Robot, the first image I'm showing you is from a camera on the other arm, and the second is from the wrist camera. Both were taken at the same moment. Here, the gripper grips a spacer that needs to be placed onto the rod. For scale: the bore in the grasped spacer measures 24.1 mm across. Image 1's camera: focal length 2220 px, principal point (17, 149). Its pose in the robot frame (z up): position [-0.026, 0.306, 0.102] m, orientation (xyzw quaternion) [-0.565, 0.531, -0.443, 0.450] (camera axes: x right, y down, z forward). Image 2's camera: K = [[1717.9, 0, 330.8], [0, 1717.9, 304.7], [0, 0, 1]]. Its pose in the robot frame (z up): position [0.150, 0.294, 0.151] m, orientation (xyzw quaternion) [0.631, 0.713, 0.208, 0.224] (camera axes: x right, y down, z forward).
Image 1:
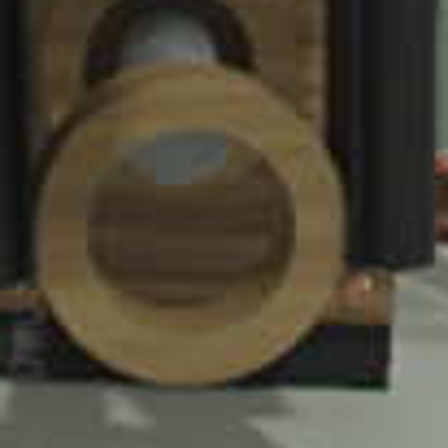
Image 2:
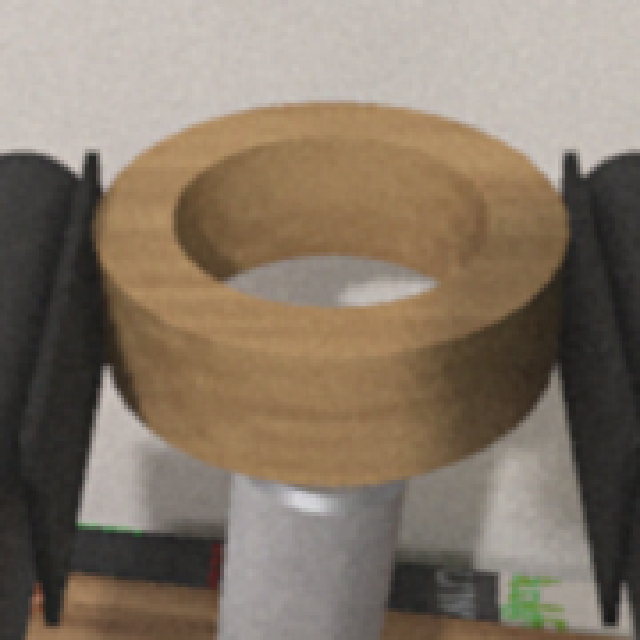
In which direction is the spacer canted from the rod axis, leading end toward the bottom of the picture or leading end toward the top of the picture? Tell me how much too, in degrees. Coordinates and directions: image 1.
Up, 0.2 degrees
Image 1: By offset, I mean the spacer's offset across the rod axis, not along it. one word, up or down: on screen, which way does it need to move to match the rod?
up
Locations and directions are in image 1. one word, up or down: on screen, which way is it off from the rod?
down
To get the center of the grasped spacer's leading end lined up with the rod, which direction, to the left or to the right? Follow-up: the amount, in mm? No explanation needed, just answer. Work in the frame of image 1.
0 mm
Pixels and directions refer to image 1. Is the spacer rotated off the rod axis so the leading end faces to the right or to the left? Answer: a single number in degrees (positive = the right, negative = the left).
-6.2
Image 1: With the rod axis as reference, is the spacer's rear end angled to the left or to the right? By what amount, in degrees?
Right, 6.2 degrees
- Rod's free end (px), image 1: (176, 131)
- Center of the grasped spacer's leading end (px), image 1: (177, 209)
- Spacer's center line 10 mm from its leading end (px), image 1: (189, 229)
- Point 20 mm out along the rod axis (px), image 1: (180, 166)
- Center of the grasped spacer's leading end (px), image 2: (331, 339)
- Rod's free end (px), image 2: (325, 444)
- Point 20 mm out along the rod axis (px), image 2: (354, 228)
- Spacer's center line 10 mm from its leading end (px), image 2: (331, 234)
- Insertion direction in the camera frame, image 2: [-0.11, 0.81, 0.58]
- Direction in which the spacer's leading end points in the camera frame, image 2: [0.00, 0.81, 0.58]
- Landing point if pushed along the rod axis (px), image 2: (326, 374)
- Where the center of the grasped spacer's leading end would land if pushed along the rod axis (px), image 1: (177, 202)
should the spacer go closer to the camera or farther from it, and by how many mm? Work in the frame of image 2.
closer to the camera, 9 mm
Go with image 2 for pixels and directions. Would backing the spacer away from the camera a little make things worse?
Yes
